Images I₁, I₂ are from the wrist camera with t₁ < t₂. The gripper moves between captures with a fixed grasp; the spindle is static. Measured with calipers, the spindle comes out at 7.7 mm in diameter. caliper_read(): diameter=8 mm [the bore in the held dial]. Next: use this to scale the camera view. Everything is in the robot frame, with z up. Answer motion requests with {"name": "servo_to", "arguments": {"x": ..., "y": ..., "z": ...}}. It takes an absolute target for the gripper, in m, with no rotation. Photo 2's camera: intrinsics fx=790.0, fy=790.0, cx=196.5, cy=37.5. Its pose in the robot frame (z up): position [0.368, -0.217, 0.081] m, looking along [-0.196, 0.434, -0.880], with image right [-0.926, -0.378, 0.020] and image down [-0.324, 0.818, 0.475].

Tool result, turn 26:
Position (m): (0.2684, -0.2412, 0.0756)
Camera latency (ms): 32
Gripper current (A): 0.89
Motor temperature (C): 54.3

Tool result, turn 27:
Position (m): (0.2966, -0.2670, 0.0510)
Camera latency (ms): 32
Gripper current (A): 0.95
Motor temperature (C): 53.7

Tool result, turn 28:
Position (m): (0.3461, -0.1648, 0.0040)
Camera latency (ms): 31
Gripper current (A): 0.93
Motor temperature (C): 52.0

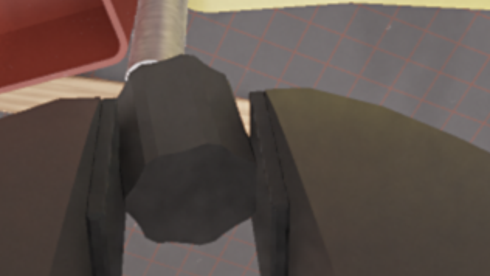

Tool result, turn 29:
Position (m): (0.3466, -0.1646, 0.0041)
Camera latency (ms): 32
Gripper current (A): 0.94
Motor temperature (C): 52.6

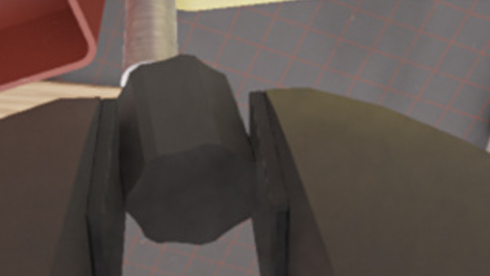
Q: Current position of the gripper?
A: (0.3466, -0.1646, 0.0041)
